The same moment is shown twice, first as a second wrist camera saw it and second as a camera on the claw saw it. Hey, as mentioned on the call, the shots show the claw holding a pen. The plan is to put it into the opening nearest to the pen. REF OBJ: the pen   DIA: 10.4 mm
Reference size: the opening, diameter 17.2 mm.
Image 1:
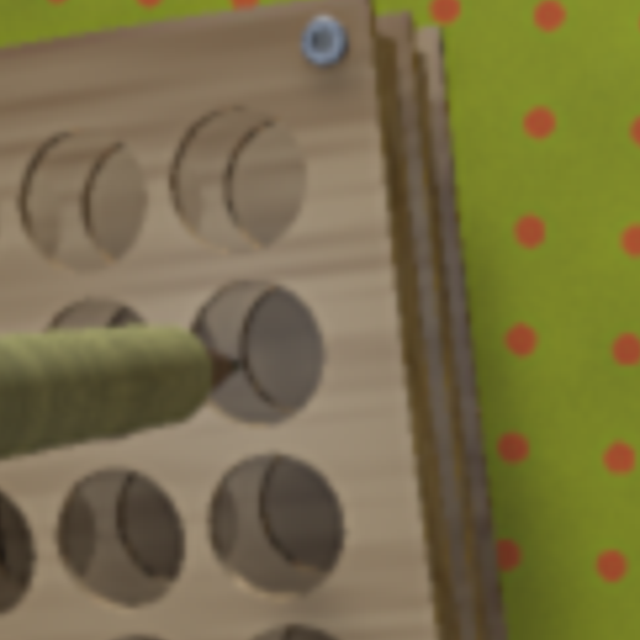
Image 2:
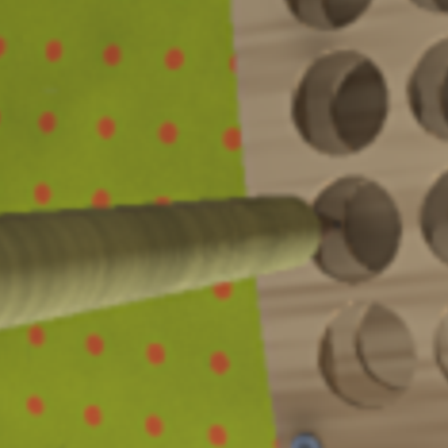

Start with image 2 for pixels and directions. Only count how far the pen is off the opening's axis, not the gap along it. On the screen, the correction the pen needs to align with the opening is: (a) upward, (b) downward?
(b) downward
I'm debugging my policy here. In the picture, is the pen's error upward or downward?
Upward
